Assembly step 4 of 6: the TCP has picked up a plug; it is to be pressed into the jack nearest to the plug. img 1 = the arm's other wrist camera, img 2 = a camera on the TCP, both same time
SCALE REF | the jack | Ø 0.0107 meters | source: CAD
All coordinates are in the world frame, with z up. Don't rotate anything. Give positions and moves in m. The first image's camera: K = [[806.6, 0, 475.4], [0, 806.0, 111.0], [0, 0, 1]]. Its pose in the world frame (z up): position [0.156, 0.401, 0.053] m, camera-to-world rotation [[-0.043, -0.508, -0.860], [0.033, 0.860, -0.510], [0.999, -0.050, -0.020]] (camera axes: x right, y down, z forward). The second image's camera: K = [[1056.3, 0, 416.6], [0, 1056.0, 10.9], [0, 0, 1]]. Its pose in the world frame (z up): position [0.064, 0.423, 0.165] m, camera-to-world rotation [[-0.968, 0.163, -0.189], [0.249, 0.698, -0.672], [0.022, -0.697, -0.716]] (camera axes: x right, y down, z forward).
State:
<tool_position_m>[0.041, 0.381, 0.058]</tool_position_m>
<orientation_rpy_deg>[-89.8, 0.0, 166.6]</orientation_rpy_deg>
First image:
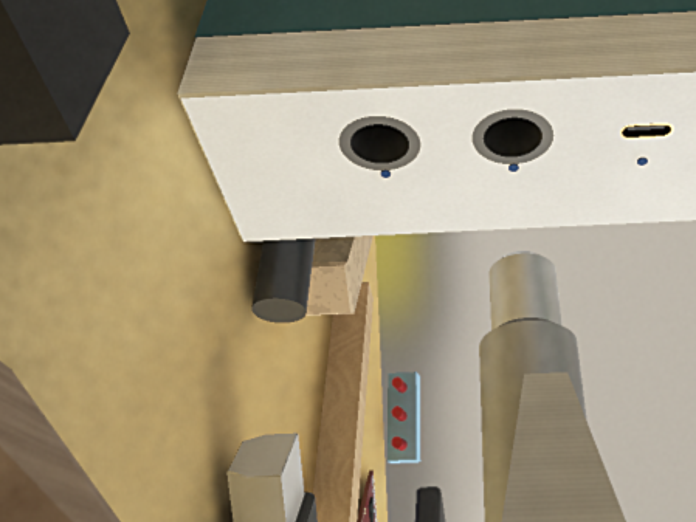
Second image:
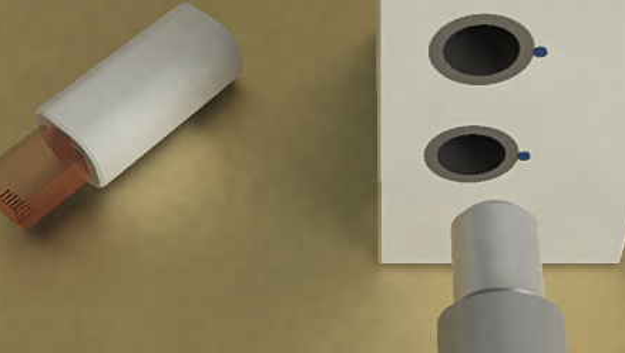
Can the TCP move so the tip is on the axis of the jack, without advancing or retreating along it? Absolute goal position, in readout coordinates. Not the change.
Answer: [0.041, 0.381, 0.058]
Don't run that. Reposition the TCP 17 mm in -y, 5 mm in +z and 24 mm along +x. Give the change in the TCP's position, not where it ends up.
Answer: [0.024, -0.017, 0.005]
